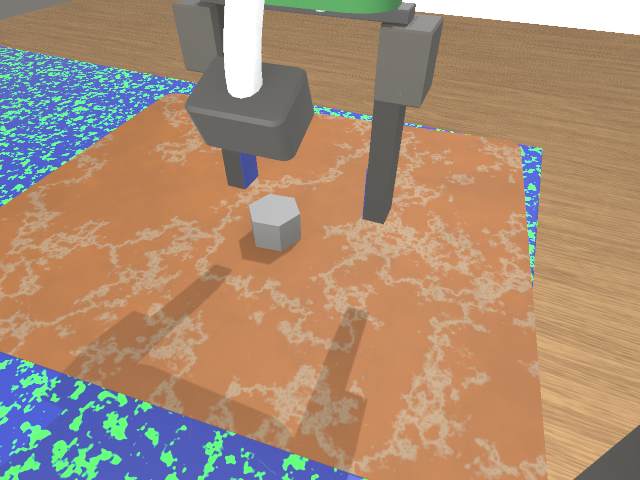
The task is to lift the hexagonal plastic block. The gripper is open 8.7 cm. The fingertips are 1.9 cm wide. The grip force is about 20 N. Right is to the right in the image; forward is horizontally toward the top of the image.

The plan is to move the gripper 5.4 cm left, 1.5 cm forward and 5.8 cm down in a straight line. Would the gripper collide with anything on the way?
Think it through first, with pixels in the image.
Path of the gripper's tip: (306, 196) to (242, 243)
Height above the table: 6.4 cm to 0.5 cm
Nothing is in the way.
Answer: No
